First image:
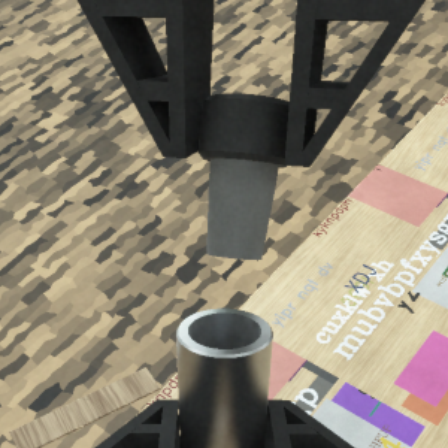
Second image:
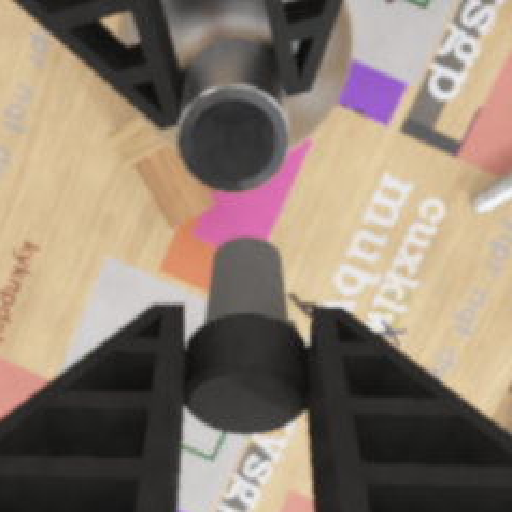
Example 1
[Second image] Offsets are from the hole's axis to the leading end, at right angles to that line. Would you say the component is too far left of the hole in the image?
No
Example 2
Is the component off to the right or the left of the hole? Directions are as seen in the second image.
It's off to the right.
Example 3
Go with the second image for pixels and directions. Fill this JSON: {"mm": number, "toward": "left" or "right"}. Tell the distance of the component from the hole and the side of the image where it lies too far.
{"mm": 2.0, "toward": "right"}
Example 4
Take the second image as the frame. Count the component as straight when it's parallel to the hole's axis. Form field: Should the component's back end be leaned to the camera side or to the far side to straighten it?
The back end should be leaned 19° to the camera side.
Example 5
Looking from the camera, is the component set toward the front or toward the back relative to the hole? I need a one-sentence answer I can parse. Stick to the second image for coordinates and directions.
It is set toward the back.
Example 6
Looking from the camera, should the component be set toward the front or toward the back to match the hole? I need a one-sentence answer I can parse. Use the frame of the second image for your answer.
It should be set toward the front.
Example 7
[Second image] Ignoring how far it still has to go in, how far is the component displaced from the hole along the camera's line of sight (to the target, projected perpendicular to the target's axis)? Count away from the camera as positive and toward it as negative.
+17.5 mm
